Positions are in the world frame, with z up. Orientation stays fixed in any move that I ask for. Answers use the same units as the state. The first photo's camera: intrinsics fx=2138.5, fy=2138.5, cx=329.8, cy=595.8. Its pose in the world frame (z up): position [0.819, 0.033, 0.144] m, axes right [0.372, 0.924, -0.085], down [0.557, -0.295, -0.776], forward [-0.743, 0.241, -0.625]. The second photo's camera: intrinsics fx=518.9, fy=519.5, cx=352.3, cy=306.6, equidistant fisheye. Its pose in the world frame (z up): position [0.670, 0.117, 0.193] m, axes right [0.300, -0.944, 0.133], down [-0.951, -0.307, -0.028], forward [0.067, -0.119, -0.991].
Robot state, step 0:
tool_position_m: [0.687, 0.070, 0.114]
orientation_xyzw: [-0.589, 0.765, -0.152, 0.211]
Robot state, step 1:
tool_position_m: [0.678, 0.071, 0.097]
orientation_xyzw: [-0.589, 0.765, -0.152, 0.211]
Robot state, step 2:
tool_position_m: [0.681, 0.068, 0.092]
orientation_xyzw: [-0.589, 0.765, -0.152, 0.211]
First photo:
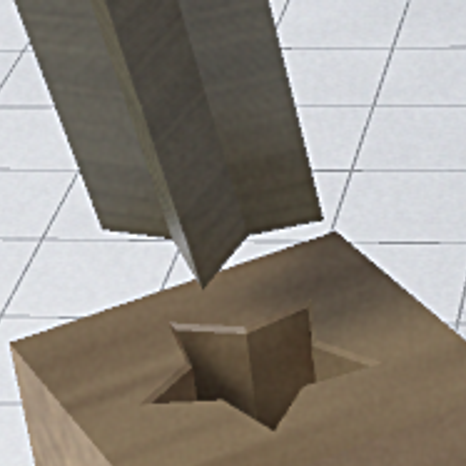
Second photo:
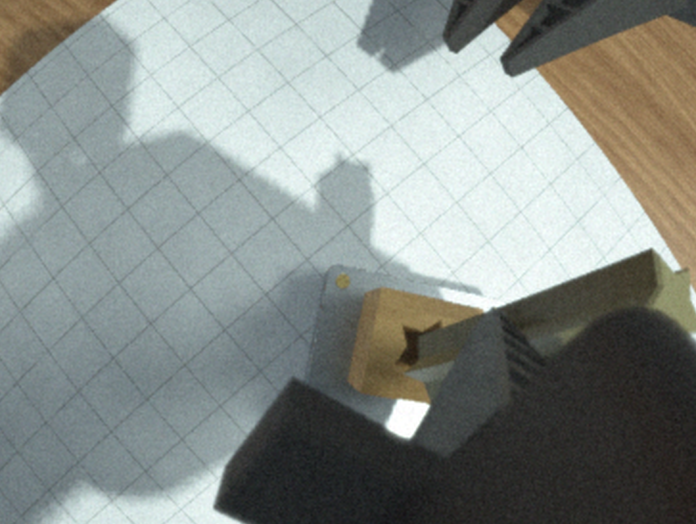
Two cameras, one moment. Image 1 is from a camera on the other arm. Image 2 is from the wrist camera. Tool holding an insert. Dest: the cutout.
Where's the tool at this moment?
[0.681, 0.068, 0.092]
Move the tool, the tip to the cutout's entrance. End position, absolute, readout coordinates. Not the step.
[0.685, 0.068, 0.079]
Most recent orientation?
[-0.589, 0.765, -0.152, 0.211]
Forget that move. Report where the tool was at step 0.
[0.687, 0.070, 0.114]
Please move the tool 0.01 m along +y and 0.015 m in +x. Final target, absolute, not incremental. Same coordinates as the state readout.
[0.696, 0.078, 0.092]
